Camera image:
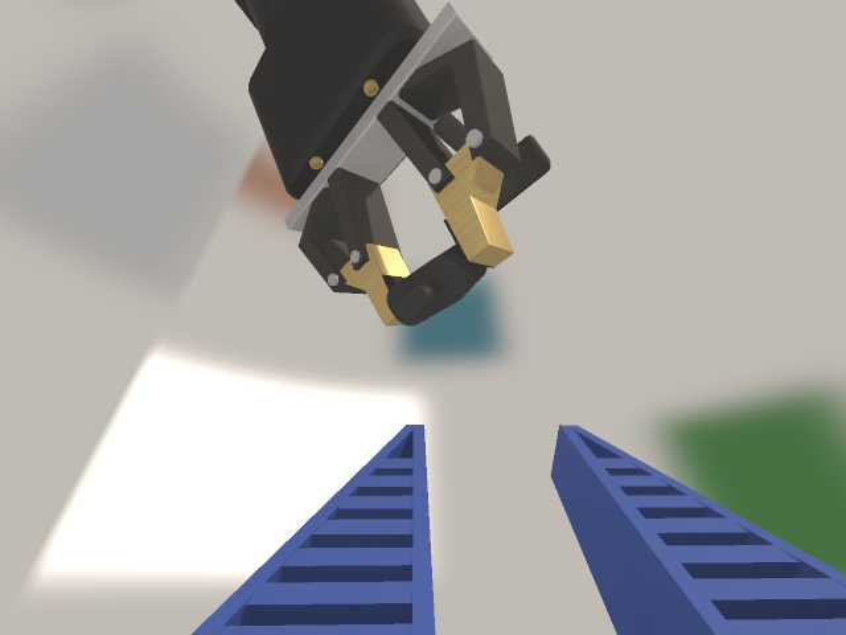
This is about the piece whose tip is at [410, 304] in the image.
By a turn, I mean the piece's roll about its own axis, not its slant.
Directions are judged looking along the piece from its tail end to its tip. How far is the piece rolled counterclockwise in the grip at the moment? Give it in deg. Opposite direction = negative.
4.8
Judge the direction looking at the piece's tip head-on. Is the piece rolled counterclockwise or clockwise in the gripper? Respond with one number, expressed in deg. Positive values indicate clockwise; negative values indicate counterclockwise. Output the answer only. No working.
4.8
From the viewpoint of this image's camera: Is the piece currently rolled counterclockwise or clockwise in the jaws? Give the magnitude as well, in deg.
4.8° clockwise
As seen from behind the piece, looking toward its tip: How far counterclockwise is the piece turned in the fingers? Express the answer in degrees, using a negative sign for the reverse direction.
4.8
